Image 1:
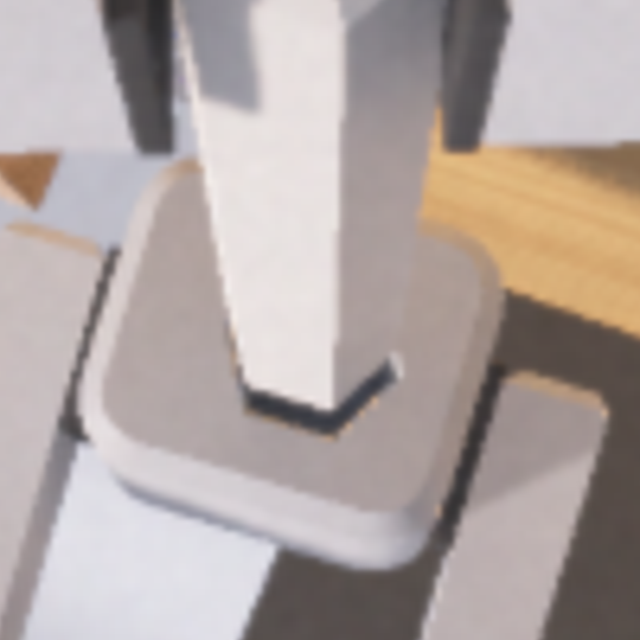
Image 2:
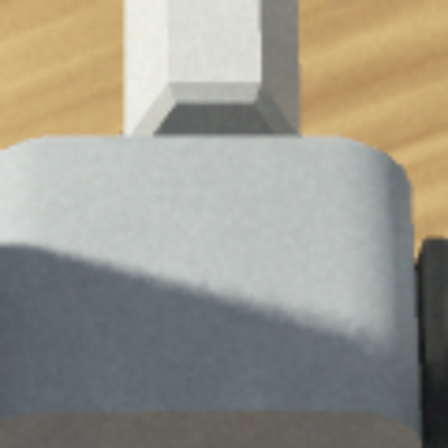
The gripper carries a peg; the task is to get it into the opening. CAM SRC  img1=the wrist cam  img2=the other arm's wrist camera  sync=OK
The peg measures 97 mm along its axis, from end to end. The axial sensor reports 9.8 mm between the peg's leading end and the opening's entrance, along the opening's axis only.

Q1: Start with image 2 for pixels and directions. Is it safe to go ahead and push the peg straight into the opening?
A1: Yes. It's lined up and straight, so guide it straight in.
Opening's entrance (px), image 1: x=313, y=350
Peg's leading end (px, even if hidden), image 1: x=312, y=326
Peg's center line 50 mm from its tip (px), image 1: x=309, y=160
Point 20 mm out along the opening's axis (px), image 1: x=312, y=300
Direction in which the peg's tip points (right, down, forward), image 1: [0.00, 0.02, 1.00]
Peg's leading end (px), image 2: x=214, y=152
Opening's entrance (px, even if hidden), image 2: x=216, y=243
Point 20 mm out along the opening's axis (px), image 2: x=213, y=58
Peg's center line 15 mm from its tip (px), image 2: x=211, y=15
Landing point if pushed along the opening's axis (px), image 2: x=215, y=244
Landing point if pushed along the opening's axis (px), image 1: x=312, y=349
